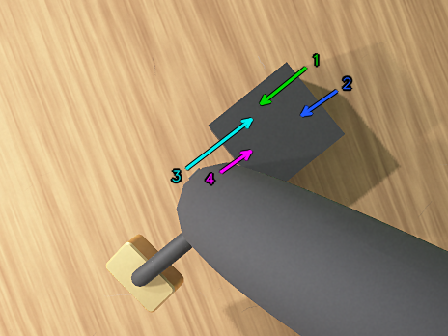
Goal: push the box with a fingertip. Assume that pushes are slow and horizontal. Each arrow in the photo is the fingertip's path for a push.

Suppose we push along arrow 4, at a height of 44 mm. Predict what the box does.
It slides along with almost no turn.
